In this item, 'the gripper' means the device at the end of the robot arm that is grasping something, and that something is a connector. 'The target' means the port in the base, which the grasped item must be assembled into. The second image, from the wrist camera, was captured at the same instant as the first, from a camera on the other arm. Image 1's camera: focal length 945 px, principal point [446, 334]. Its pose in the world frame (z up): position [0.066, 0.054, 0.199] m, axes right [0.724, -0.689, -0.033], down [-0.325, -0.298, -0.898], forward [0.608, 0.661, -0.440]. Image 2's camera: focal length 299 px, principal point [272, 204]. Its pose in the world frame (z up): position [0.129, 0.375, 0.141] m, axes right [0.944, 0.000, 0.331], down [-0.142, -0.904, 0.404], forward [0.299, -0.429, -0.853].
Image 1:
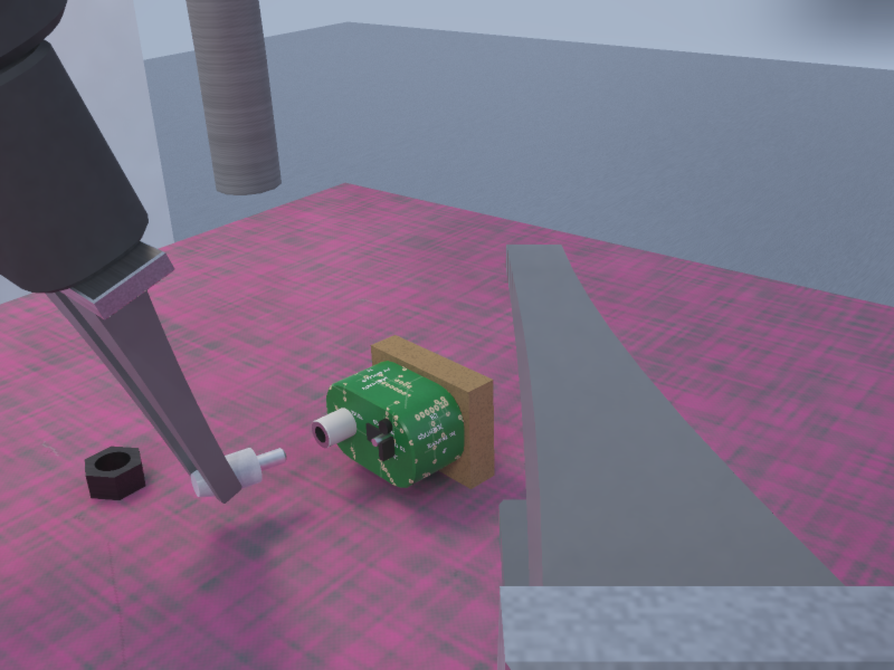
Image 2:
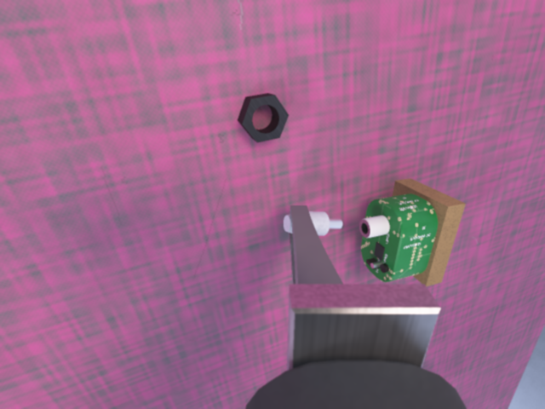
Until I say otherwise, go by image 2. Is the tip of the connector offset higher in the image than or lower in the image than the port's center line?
higher

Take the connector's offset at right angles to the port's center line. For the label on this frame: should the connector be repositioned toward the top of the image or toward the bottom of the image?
Bottom

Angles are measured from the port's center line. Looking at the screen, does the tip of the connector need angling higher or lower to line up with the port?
Higher

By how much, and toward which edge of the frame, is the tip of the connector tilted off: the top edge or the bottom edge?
9° toward the bottom edge

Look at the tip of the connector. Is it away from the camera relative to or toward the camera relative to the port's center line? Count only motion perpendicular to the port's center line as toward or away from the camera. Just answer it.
away

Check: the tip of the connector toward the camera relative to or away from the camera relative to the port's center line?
away

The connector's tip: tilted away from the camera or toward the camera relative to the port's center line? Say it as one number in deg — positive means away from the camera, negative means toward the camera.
6

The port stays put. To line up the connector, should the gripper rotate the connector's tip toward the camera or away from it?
Rotate the tip 6° toward the camera.
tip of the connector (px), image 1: [284, 454]
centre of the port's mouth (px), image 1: [320, 434]
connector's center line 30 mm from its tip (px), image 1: [200, 483]
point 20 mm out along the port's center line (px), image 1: [272, 457]
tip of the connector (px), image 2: [340, 223]
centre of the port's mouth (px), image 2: [364, 228]
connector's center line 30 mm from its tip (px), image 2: [290, 223]
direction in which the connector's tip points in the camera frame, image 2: [0.92, 0.03, 0.38]
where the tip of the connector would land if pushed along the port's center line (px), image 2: [361, 219]
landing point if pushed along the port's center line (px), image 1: [315, 439]

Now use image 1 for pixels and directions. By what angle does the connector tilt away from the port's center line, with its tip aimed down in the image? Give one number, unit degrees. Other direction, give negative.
7

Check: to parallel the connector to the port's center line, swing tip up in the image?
yes
